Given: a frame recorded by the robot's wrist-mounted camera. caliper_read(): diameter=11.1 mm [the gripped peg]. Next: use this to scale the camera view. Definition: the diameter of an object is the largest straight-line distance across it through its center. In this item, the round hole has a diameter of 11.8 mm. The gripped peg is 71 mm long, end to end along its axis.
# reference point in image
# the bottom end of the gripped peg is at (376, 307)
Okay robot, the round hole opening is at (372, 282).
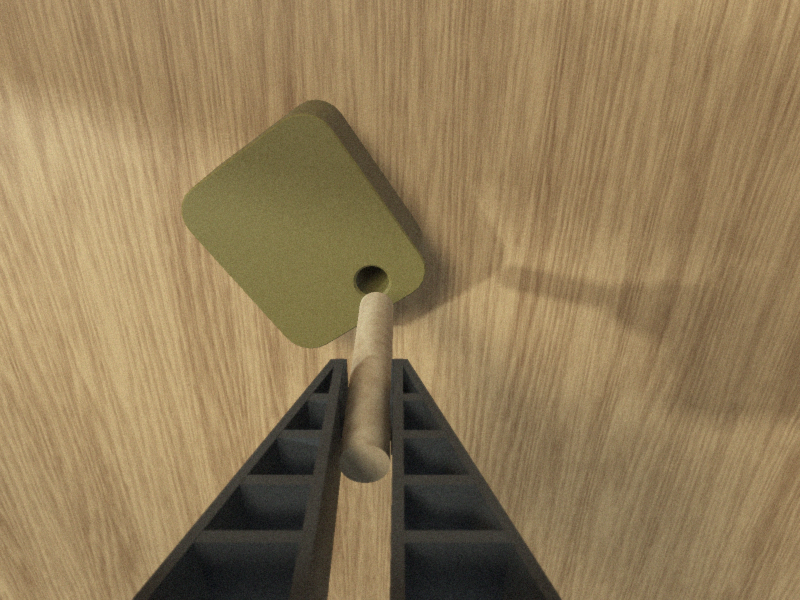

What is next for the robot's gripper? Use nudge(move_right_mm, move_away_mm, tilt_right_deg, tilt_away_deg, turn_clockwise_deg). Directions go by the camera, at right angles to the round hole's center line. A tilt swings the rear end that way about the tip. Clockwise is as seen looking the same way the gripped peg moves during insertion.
nudge(-2.2, -0.1, 0, 0, 0)
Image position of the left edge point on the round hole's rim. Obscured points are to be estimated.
(355, 280)
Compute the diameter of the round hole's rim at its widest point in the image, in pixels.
33 px
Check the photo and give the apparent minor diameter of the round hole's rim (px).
29 px
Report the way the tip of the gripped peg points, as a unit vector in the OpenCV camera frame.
[0.00, -0.46, 0.89]
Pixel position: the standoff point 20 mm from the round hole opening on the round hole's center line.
(369, 308)
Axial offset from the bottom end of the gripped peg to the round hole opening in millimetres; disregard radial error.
18.0 mm
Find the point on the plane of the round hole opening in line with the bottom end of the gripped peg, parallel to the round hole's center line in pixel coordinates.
(378, 283)
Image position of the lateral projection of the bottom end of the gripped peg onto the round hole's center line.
(369, 306)
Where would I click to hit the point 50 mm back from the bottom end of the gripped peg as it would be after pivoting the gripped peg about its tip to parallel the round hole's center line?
(368, 402)
